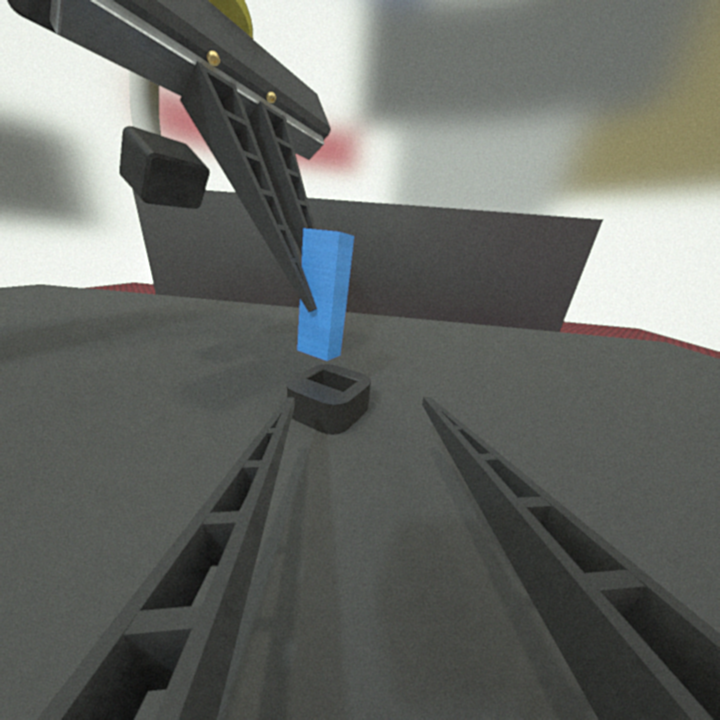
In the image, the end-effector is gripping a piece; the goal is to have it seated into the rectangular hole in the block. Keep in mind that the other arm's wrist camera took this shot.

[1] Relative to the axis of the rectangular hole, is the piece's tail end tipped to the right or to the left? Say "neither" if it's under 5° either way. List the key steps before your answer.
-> Tip at (319, 352)
50 mm back along its center line: (326, 268)
If it were straight, that would be at (320, 267)
The difference has a component of 5.6 px to the right
At about 1.84 px/mm, that's 5.6 / 1.84 = 3.0 mm
Its tail end leans asin(3.0 / 50) = 3° that way, so its tip points to the left
Answer: neither
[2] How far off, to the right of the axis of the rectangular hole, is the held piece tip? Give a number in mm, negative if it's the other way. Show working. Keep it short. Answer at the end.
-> Tip at (319, 352), rectangular hole at (332, 379)
Gap along the axis ≈ 11.5 mm
Pushed straight in, it lands at (318, 369)
Its miss has a component of 14.0 px to the left
Scale that way ≈ 1.63 px/mm
Offset = 14.0 / 1.63 = 8.6 mm
Answer: -8.6
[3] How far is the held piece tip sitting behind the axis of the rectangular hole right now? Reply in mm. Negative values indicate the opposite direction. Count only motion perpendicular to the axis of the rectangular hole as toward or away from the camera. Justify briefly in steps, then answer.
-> Tip at (319, 352), rectangular hole at (332, 379)
Gap along the axis ≈ 11.5 mm
Pushed straight in, it lands at (318, 369)
Its miss has a component of 9.6 px away from the viewer
Scale that way ≈ 0.71 px/mm
Offset = 9.6 / 0.71 = 13.5 mm
Answer: 13.5
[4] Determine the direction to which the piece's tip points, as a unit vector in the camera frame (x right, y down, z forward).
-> [-0.13, 0.92, 0.36]
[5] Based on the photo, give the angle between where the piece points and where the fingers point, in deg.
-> 34°
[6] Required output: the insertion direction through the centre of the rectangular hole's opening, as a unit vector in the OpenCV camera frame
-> [-0.08, 0.92, 0.38]
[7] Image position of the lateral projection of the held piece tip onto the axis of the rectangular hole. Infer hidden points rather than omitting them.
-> (333, 361)
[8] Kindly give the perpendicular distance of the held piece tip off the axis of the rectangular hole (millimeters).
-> 15.9 mm
